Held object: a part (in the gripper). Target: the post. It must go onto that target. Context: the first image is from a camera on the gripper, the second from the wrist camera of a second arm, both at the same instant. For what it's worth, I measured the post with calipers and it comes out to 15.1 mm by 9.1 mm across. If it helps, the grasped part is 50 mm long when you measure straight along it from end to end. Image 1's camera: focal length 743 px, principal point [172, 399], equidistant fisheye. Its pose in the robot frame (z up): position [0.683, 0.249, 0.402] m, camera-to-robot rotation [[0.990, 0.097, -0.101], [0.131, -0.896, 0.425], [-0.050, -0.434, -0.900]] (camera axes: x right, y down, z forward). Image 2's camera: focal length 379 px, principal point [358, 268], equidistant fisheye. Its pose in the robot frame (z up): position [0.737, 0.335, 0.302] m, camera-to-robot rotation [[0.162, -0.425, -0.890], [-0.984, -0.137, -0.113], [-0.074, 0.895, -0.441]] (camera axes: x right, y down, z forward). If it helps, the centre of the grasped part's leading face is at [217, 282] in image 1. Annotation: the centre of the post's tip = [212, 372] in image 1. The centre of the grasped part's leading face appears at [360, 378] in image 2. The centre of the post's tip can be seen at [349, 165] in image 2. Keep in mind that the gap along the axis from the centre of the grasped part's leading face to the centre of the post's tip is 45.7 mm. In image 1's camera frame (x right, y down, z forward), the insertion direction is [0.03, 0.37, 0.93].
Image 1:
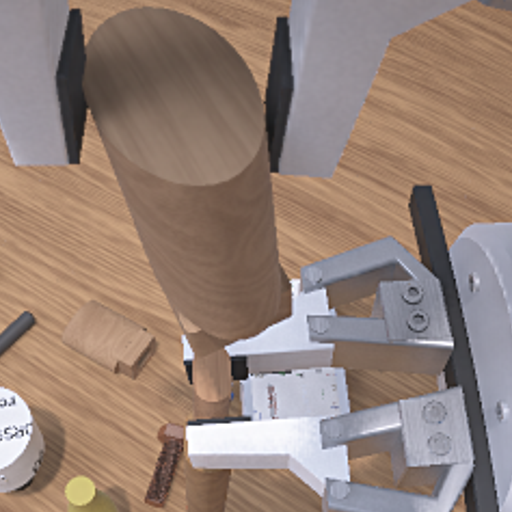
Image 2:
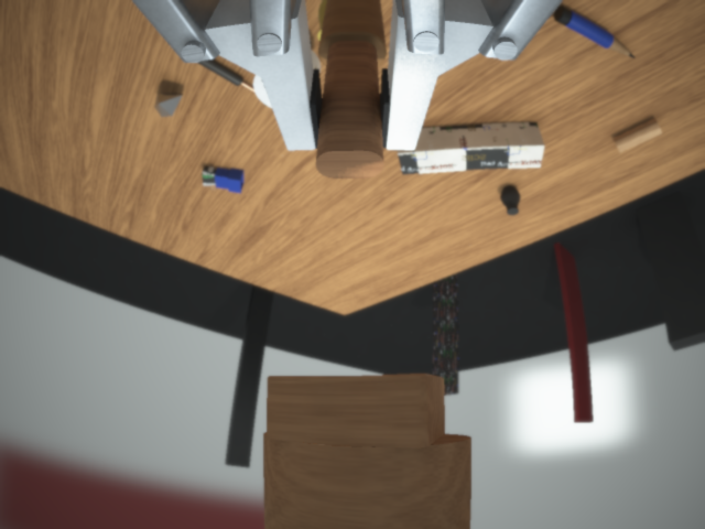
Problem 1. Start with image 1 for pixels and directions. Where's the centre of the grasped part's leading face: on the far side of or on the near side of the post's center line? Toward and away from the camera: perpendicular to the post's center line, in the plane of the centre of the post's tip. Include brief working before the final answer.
Image 1: leading end at [217, 282], post at [212, 372]
Image 2: leading end at [360, 378], post at [349, 165]
Let g be the gap along the axis, d the offset away from image 1's camera, and s the offset to the right in image 1
s ≈ 0.1 mm
In image 1 it looks 16.3 mm out along the axis: 0.4 g + 0.92 d = 16.3
In image 2 it looks 33.5 mm out along the axis: 0.73 g - 0.05 d - 0.68 s = 33.5
Solving: g = 45.8 mm, d = -2.2 mm
=> Near side

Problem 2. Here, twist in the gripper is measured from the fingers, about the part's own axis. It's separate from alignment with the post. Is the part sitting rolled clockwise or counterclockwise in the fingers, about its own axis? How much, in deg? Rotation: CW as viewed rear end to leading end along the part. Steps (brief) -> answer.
Across its leading end, its midline runs from [169, 304] to [264, 261]
Square in the fingers, that would run from [165, 284] to [270, 280]
So it's rolled about 25° counterclockwise
=> 25 degrees counterclockwise

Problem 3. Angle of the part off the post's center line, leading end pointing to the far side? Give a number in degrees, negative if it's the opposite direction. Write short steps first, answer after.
If it were straight, the part would be seen about 31° from end-on
It's seen about 31° from end-on
Its rear end leans 31 - 31 = 0°
=> 0

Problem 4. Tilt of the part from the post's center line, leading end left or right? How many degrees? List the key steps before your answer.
Leading end at [217, 282]
50 mm back along its center line: [168, 86]
If it were straight, that would be at [226, 80]
The difference has a component of 57.9 px left
At about 8.07 px/mm, that's 57.9 / 8.07 = 7.2 mm
Its rear end leans asin(7.2 / 50) = 8° that way, so its leading end points right
=> 8 degrees right

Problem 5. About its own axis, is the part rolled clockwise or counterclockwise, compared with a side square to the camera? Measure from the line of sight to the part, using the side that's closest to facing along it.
Counterclockwise

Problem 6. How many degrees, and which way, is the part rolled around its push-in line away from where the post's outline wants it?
21° counterclockwise.

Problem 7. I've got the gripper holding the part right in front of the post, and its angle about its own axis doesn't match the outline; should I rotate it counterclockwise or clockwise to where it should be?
Rotate it 21° clockwise.

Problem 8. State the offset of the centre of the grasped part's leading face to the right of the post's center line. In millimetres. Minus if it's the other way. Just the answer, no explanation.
0.1
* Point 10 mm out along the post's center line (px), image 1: [213, 354]
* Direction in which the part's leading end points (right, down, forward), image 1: [0.17, 0.35, 0.92]
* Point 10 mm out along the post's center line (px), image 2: [349, 200]
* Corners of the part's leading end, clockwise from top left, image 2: [263, 375], [425, 372], [445, 377], [318, 380]
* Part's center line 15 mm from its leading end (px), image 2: [361, 468]
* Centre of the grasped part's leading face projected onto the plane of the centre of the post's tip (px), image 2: [360, 165]
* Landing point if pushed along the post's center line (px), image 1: [212, 381]
